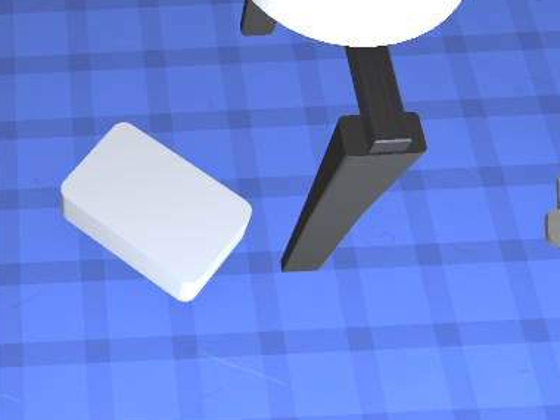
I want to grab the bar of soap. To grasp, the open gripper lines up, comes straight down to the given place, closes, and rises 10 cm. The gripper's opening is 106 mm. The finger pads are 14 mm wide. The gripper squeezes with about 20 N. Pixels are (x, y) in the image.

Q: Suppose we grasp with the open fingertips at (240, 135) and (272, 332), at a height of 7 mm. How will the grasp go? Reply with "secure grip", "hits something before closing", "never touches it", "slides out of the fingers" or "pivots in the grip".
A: slides out of the fingers
